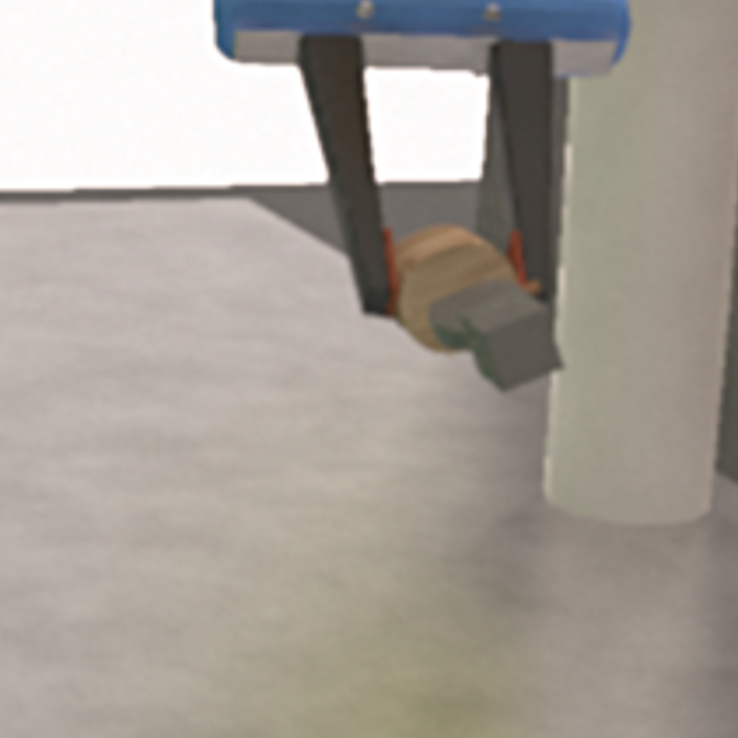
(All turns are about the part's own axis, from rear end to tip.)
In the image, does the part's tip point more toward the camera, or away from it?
Toward
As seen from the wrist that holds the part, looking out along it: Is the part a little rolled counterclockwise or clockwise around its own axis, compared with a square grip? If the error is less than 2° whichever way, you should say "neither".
Clockwise
